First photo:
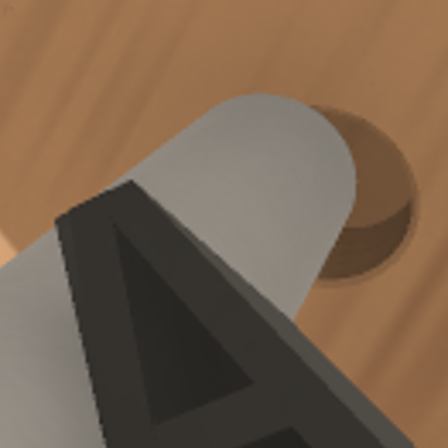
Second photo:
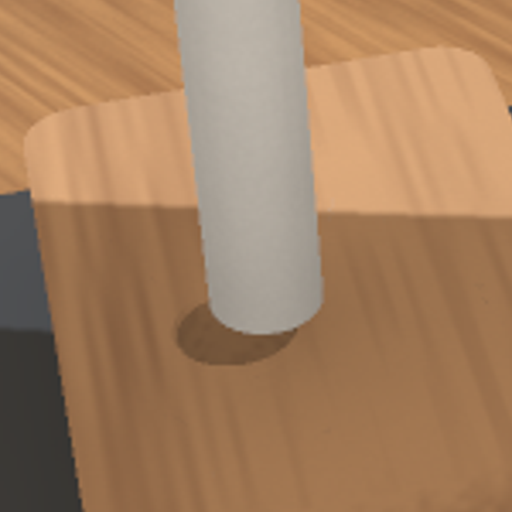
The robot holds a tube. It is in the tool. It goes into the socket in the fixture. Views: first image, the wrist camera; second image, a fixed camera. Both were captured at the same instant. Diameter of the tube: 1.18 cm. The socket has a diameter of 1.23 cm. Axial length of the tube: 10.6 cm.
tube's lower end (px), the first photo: (266, 176)
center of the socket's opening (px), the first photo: (317, 196)
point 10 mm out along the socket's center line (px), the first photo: (299, 231)
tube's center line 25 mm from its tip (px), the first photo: (197, 255)
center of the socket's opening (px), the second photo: (235, 326)
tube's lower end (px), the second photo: (266, 298)
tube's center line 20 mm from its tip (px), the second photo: (250, 139)
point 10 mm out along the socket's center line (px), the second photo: (224, 248)
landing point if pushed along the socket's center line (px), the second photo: (269, 321)
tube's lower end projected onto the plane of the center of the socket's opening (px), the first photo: (272, 166)
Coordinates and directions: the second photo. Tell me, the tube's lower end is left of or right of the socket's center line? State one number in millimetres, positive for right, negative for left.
4
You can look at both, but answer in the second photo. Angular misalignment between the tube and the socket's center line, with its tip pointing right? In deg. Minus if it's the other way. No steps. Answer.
-2
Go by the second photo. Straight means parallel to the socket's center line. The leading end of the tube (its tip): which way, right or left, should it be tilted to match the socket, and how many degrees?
Right, 2°
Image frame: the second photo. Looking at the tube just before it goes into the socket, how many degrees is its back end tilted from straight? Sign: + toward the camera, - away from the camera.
+2°
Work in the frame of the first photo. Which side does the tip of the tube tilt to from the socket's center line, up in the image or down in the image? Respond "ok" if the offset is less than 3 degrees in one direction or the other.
ok
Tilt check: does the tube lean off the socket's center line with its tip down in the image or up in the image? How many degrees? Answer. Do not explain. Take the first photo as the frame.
2 degrees down
